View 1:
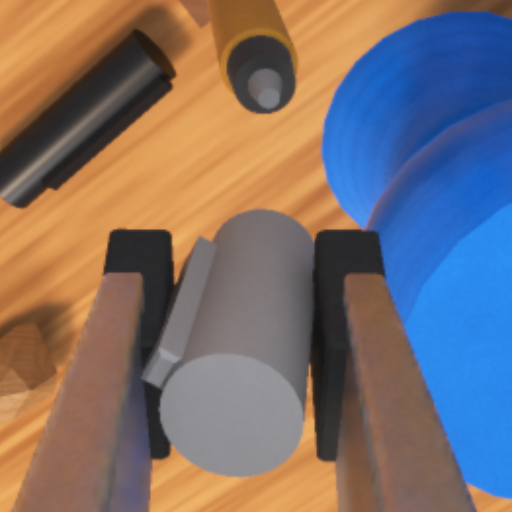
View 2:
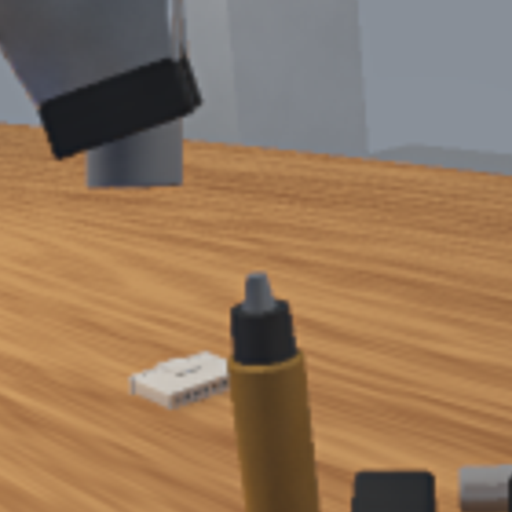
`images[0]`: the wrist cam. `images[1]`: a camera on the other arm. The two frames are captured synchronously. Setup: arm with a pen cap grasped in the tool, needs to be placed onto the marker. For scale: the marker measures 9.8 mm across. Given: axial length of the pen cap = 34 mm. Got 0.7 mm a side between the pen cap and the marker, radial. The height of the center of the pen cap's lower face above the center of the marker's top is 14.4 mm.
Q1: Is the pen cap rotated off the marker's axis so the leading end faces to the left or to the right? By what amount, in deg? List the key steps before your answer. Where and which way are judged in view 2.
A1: Leading end at (134, 187)
10 mm back along its center line: (133, 118)
If it were straight, that would be at (126, 118)
The difference has a component of 6.5 px to the right
At about 6.94 px/mm, that's 6.5 / 6.94 = 0.9 mm
Its back end leans asin(0.9 / 10) = 5° that way, so its leading end points to the left
Answer: 5° left
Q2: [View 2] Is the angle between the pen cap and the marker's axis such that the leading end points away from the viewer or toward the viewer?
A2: toward
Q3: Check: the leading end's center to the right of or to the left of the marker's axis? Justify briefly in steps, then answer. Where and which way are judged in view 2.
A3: Leading end at (134, 187), marker at (256, 275)
Gap along the axis ≈ 14.4 mm
Pushed straight on, it lands at (146, 282)
Its miss has a component of 110.0 px to the left
Scale that way ≈ 6.83 px/mm
Offset = 110.0 / 6.83 = 16.1 mm
Answer: left
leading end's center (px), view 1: (263, 258)
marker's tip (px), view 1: (269, 98)
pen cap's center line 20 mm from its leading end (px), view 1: (246, 341)
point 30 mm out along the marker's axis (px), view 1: (301, 204)
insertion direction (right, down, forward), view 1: [-0.05, -0.41, 0.91]
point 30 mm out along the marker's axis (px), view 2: (236, 69)
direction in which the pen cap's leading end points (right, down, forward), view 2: [0.01, 0.99, 0.12]
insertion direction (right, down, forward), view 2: [0.06, 0.94, 0.33]
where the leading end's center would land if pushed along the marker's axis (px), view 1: (252, 204)
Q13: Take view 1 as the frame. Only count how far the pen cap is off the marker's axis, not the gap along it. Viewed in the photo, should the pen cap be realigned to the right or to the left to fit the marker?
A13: Right
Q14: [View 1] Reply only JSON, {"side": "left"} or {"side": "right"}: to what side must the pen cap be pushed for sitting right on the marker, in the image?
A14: {"side": "right"}
